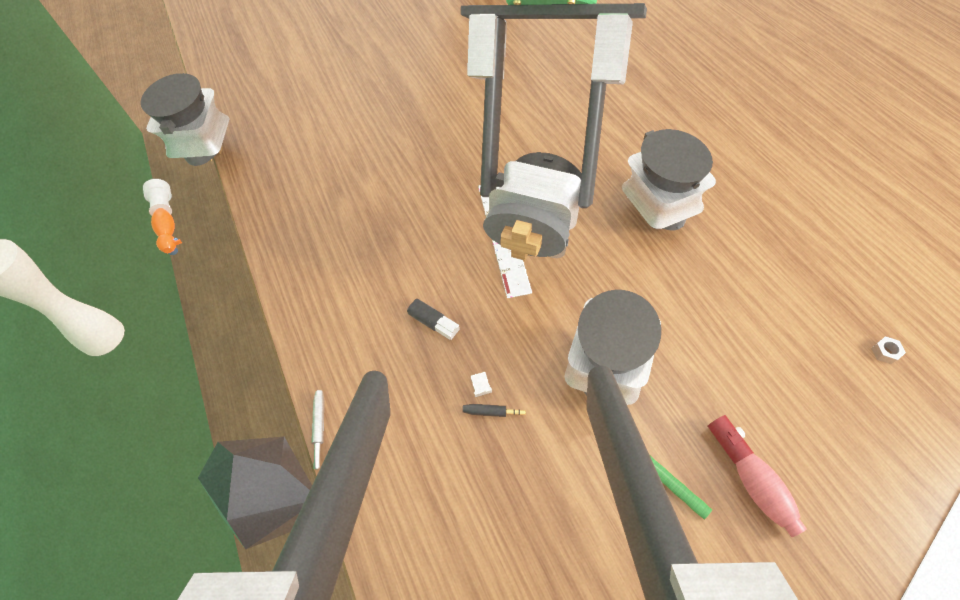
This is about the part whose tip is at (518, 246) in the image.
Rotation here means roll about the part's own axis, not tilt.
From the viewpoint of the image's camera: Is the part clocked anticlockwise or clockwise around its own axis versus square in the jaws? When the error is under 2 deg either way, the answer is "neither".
Clockwise
